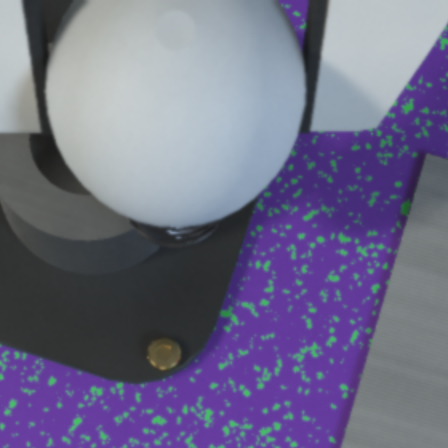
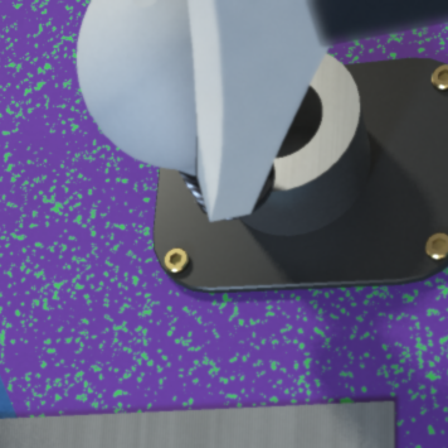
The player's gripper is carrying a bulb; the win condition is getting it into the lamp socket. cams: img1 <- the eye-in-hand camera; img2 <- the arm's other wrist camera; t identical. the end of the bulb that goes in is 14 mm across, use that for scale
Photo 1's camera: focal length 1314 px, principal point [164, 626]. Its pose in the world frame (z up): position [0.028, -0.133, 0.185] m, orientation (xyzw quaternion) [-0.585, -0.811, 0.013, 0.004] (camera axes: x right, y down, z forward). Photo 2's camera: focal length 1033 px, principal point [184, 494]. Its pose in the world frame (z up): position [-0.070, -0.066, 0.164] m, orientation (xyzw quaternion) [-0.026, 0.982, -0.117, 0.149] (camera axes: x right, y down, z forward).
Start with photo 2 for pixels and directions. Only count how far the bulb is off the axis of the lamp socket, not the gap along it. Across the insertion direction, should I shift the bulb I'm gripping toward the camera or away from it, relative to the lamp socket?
I should shift it away from the camera.

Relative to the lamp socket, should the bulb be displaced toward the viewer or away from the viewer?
Away from the viewer

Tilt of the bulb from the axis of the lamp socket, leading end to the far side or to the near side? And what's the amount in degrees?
0 degrees
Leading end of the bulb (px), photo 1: [175, 196]
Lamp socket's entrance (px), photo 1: [86, 138]
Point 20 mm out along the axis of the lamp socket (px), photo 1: [74, 68]
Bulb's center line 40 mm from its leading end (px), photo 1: [175, 47]
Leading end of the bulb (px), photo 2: [234, 182]
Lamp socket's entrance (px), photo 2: [278, 117]
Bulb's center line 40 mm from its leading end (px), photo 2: [154, 12]
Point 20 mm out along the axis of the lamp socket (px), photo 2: [250, 38]
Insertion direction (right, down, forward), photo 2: [0.29, 0.24, 0.93]
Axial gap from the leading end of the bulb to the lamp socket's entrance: 5 mm
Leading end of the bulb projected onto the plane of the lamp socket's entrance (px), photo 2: [241, 197]
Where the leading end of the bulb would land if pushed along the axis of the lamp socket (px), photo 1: [175, 209]

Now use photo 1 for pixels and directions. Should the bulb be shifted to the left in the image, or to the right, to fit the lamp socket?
It should be shifted to the left.
